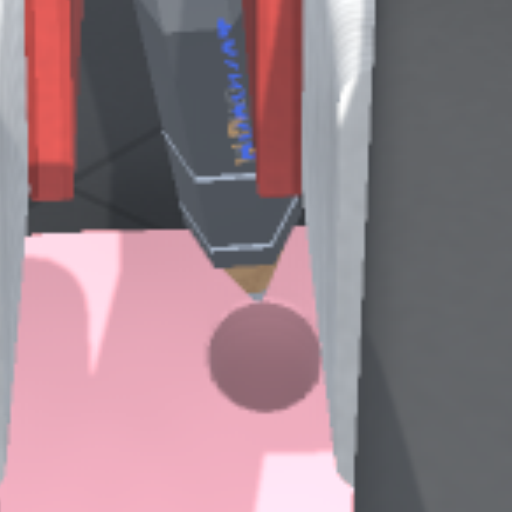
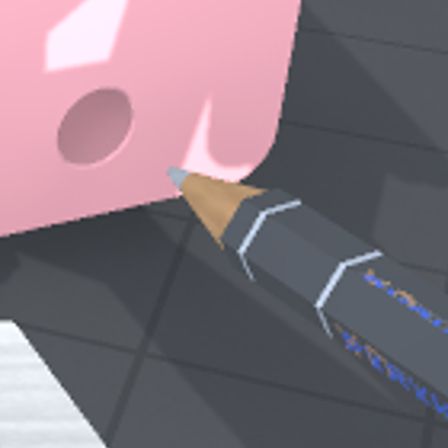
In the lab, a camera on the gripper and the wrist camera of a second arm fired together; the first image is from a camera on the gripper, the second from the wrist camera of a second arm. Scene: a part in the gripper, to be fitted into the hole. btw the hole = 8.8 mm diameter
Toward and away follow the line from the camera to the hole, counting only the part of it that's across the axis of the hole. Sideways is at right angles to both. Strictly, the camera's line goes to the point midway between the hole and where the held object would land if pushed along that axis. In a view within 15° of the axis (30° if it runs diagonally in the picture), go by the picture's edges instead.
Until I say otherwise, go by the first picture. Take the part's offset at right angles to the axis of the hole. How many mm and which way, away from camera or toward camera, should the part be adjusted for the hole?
1.5 mm away from the camera.
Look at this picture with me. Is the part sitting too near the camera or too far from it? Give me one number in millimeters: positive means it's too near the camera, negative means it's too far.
+1.5 mm
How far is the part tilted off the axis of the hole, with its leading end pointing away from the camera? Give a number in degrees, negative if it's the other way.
1.6
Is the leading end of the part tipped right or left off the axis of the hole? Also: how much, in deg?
Right, 5.1 deg
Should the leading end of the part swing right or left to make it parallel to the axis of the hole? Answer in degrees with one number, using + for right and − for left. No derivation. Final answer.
-5.1
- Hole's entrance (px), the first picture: [264, 353]
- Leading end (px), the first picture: [257, 296]
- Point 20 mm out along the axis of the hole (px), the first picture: [264, 222]
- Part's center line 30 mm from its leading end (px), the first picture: [216, 83]
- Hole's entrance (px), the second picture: [96, 128]
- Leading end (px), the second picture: [170, 170]
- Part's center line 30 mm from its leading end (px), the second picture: [404, 327]
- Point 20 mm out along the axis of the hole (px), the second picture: [213, 226]
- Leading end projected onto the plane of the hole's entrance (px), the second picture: [103, 115]
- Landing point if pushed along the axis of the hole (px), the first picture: [258, 371]
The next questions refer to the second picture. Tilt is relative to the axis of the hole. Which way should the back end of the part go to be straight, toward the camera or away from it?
Toward the camera, by 2.8°.
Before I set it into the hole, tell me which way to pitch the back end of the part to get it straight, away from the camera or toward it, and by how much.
Toward the camera by 2.8°
